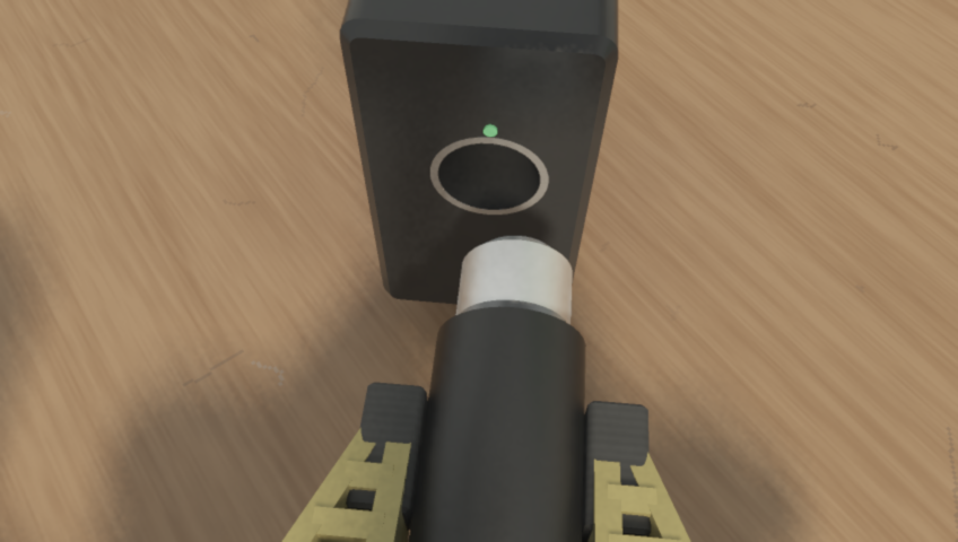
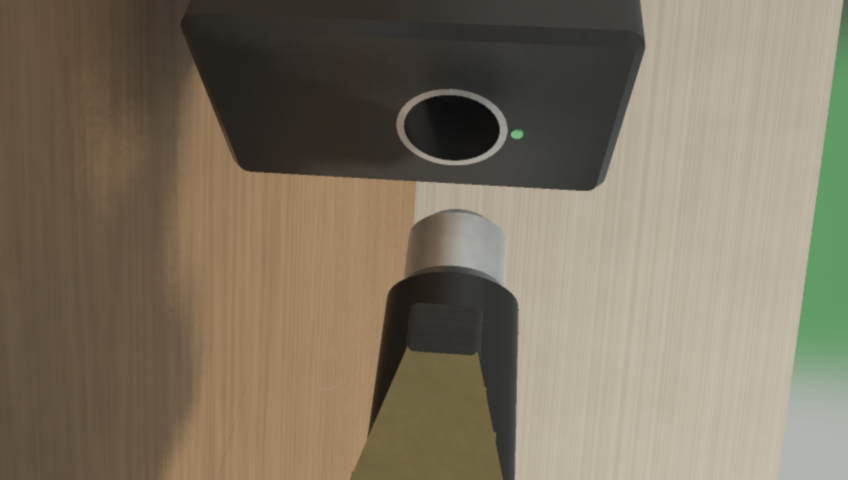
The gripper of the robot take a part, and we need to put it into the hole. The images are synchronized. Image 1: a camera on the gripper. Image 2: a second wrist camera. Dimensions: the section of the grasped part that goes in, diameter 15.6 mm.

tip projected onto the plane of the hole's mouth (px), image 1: [524, 171]
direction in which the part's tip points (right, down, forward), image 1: [0.09, -0.83, 0.54]
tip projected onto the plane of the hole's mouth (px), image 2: [464, 151]
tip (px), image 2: [458, 228]
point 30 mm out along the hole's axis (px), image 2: [436, 285]
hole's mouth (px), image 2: [451, 129]
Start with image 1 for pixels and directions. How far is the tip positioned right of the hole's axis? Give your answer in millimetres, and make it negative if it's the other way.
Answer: +5
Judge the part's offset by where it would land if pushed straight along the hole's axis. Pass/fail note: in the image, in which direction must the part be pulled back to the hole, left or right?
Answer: Left
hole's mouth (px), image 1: [489, 178]
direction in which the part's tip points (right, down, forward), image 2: [0.09, -0.83, 0.54]
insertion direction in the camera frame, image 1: [0.09, -0.83, 0.54]
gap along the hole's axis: 16 mm
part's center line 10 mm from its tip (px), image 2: [454, 282]
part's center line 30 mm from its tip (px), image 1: [501, 461]
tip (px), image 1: [517, 258]
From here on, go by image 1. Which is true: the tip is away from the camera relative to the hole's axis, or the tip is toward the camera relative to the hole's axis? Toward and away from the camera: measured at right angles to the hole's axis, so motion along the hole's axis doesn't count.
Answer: toward
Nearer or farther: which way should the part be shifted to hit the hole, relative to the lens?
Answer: Farther
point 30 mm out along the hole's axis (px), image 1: [469, 348]
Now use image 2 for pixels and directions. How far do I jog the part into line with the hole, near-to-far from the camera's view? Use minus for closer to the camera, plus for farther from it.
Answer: -5 mm
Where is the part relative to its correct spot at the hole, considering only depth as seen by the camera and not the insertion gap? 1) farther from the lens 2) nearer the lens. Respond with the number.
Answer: 1
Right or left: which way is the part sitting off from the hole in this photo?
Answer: right
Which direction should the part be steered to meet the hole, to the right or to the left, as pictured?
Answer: It should be steered to the left.
